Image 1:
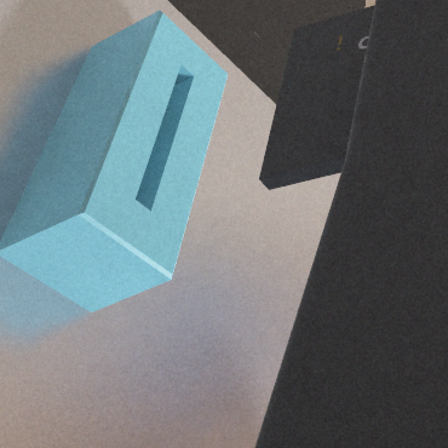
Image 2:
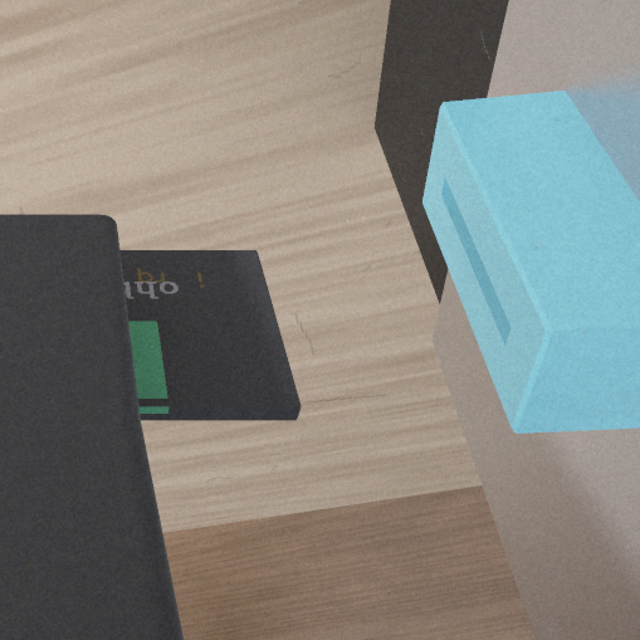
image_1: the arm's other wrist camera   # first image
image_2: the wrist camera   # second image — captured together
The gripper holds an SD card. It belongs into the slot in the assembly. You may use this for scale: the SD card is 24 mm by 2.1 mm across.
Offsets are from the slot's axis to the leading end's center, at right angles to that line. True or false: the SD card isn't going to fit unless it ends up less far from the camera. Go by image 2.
False

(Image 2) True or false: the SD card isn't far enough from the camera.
True

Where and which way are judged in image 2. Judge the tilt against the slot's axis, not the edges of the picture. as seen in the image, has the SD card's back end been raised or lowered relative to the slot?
it's been raised.

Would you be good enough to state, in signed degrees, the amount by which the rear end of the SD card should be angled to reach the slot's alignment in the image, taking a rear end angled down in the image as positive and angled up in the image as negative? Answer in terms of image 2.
+4°

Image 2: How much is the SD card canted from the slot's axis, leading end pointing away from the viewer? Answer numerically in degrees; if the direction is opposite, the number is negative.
8

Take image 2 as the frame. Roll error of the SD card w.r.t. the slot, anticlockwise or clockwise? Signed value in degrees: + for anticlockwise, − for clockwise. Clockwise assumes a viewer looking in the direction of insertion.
2

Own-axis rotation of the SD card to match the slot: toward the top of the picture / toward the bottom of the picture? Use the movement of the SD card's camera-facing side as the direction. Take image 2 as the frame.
down

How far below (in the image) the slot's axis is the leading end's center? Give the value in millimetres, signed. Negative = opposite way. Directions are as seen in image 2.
7

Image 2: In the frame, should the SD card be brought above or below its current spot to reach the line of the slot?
Above
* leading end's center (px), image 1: x=281, y=103
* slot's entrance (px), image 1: x=167, y=132
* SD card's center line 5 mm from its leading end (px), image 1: x=318, y=93
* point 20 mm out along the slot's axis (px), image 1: x=286, y=75
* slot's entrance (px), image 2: x=472, y=254
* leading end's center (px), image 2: x=276, y=328
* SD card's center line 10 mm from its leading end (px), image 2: x=184, y=328
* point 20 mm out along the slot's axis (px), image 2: x=285, y=268
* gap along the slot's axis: 22 mm
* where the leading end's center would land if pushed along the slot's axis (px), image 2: x=490, y=314
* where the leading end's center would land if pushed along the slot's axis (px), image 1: x=143, y=167

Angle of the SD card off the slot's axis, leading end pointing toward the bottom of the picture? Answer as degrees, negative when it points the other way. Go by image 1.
-9

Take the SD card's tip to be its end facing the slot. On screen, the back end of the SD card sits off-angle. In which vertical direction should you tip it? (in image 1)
Up

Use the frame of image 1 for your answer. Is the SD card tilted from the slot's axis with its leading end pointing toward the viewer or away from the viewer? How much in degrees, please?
2 degrees toward

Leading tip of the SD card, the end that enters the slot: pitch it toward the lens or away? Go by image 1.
Away

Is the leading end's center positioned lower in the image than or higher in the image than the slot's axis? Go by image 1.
lower
